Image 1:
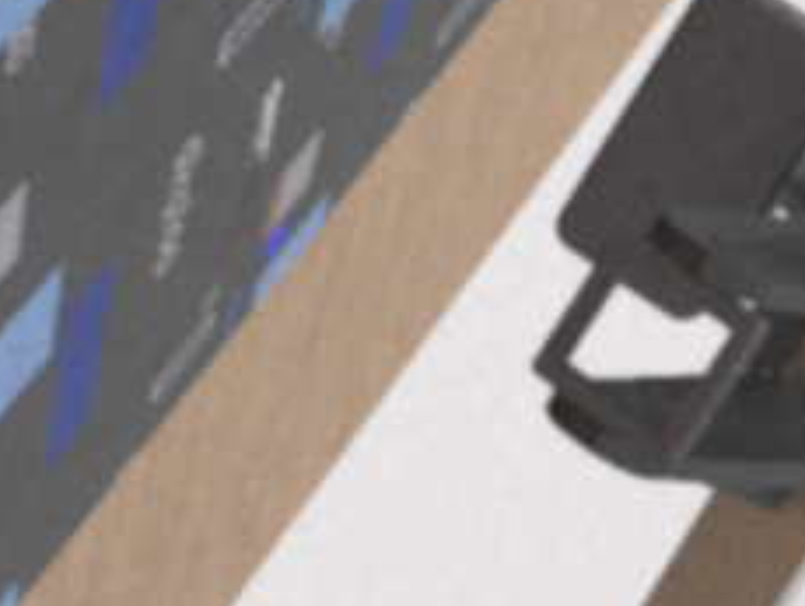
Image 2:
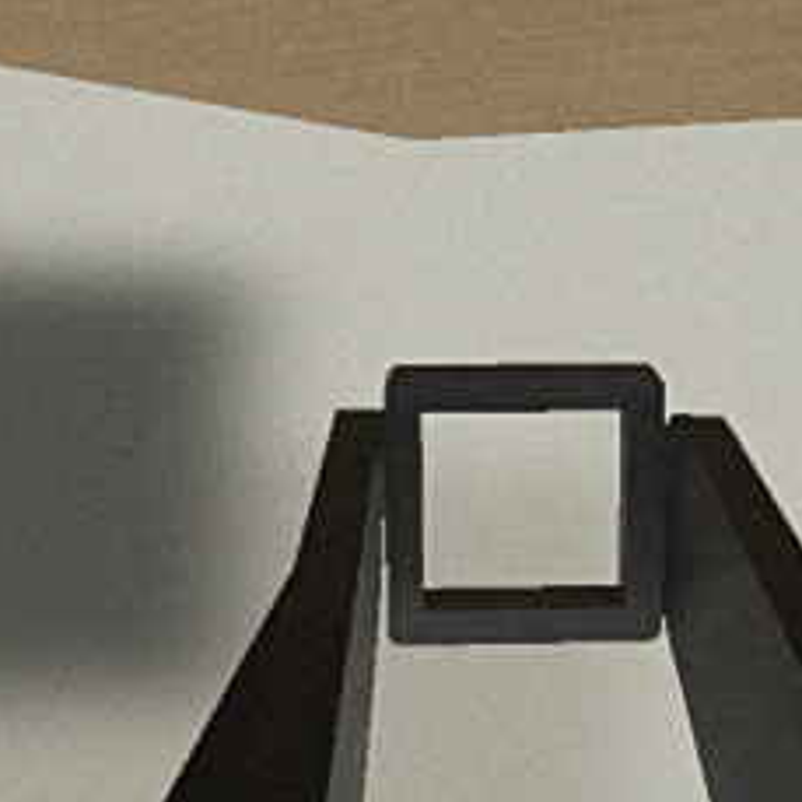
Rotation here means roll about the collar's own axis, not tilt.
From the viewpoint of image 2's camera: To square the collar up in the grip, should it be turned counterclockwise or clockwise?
Clockwise
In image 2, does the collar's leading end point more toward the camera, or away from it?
Away
